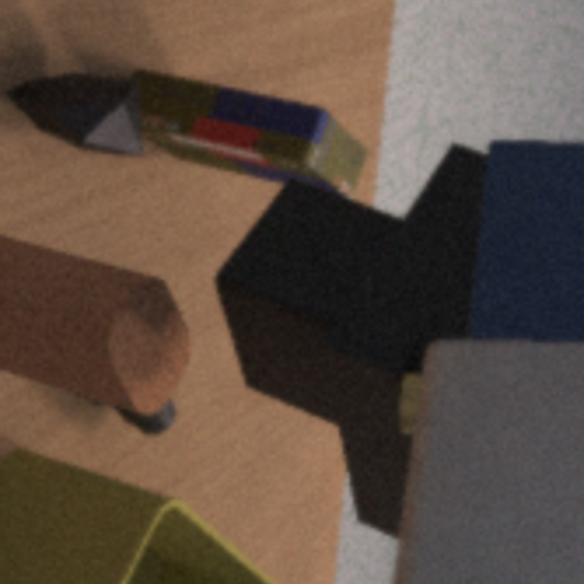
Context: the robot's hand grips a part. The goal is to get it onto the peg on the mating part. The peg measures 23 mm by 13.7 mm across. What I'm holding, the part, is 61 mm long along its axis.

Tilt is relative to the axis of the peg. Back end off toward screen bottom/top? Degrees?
Toward screen bottom, 6°
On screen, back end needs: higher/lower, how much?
Higher, 6°
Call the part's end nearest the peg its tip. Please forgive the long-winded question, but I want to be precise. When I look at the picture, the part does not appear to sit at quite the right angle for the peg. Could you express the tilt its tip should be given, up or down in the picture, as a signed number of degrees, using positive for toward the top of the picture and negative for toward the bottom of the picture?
-6°
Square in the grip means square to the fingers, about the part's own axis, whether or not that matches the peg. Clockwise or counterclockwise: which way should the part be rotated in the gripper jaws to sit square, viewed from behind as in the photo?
Clockwise
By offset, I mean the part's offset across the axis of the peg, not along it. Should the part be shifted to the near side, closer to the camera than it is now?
Yes
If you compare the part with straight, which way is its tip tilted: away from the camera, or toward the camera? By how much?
Toward the camera, 2 degrees
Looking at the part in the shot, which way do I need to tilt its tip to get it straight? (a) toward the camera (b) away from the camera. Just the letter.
b
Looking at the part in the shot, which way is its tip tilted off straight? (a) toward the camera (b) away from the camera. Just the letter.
a
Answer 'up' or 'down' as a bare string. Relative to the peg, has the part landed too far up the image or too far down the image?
up
